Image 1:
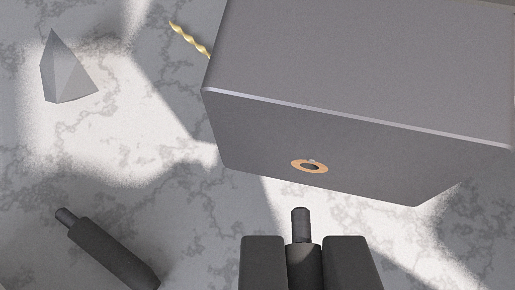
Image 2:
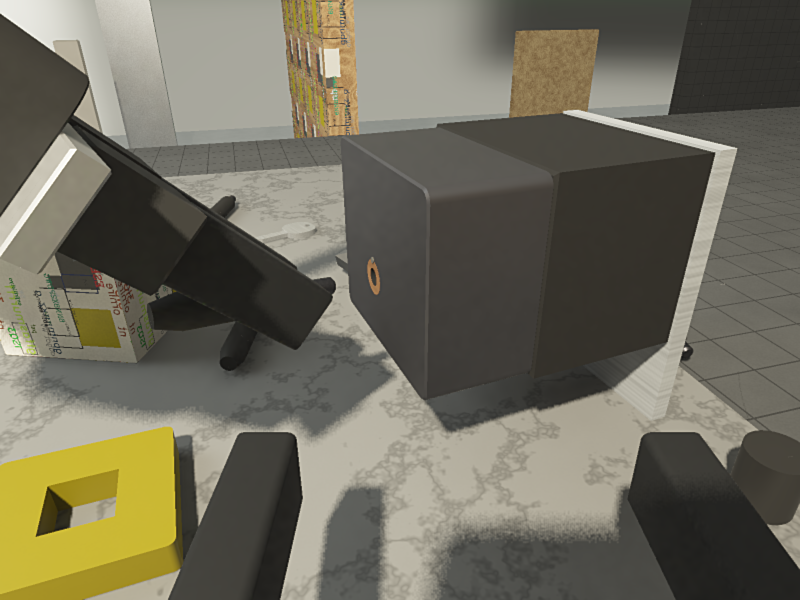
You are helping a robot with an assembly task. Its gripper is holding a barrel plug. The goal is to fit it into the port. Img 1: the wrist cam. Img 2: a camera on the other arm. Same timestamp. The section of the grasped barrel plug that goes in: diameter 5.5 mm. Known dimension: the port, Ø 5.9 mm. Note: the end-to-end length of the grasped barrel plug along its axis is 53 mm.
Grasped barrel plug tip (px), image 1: (300, 208)
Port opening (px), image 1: (309, 166)
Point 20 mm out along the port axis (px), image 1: (297, 232)
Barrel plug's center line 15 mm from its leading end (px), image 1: (302, 261)
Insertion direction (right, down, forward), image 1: [0.22, -0.92, 0.33]
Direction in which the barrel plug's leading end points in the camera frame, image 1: [0.00, -0.89, 0.45]
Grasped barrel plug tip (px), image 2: (333, 285)
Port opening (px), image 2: (373, 277)
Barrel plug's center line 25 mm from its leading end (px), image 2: (254, 298)
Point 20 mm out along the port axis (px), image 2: (311, 288)
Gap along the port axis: 13 mm
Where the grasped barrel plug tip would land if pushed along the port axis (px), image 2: (373, 277)
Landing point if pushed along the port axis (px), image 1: (308, 166)

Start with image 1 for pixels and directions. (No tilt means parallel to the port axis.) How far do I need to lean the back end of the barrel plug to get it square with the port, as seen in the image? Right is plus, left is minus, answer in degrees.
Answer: -13°

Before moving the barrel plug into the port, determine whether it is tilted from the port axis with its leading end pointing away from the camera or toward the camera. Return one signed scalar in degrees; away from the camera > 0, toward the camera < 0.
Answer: 6

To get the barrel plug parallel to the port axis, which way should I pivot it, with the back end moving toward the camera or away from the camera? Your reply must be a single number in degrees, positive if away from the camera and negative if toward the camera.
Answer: 6

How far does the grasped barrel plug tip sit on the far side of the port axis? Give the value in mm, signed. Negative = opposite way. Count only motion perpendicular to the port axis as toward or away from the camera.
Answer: 0

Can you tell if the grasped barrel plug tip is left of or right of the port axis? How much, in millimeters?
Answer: 0 mm

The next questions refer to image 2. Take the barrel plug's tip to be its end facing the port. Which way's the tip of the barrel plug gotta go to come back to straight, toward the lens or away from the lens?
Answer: Toward

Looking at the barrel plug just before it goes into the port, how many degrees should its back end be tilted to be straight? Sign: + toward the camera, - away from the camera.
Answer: -14°
